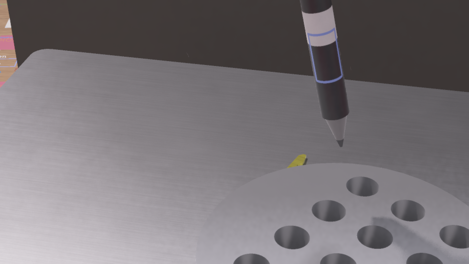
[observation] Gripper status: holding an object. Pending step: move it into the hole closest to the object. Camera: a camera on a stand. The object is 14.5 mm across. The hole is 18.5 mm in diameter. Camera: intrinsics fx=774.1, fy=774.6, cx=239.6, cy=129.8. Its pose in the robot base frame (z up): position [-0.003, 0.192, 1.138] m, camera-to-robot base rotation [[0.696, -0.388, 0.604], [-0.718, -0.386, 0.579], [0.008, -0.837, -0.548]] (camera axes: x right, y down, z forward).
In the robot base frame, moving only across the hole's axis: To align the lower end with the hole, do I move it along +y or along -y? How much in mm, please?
2.3 mm -y
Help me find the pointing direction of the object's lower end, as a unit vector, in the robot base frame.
[0.12, -0.19, -0.97]
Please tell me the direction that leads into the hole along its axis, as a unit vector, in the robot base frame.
[0.00, 0.00, -1.00]
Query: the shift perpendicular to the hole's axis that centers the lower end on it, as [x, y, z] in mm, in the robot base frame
[-9.0, -2.3, 0.0]
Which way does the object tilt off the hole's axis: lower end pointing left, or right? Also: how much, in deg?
13 deg right
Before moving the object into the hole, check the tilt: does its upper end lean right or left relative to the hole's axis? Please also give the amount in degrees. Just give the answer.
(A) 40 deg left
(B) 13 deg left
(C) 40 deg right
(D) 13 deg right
B
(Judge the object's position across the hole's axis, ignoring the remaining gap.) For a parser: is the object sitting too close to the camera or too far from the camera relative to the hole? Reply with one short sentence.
It is too far from the camera.
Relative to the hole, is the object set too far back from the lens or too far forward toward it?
Too far back from the lens, 8.7 mm.
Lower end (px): [341, 146]
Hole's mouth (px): [328, 210]
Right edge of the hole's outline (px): [346, 212]
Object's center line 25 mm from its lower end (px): [334, 105]
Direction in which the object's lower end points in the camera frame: [0.21, 0.84, 0.50]
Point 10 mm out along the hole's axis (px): [330, 196]
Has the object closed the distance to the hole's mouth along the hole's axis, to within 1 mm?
No
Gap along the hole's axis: 36.6 mm
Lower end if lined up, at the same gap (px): [333, 155]
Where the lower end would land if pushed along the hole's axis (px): [335, 201]
